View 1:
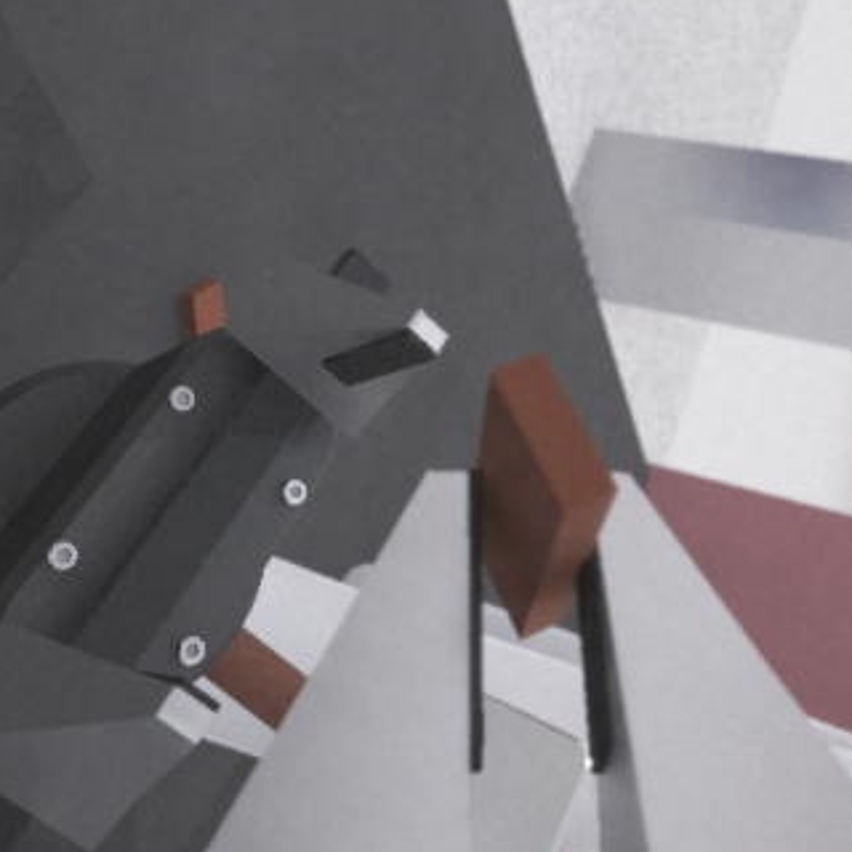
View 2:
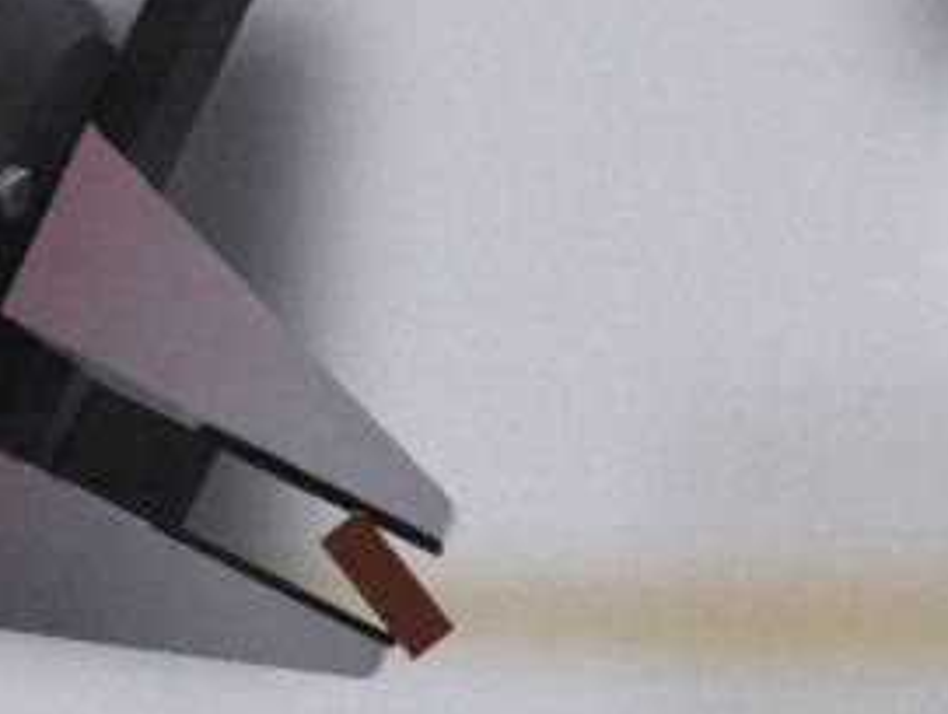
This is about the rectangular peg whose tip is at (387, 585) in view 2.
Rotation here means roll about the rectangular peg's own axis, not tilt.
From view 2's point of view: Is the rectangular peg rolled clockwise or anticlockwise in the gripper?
clockwise
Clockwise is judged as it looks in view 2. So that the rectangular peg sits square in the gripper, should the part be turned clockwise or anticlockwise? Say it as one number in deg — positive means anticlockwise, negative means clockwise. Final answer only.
+24.8
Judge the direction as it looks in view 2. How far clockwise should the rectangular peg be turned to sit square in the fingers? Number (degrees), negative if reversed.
-24.8
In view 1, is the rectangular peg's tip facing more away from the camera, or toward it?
away
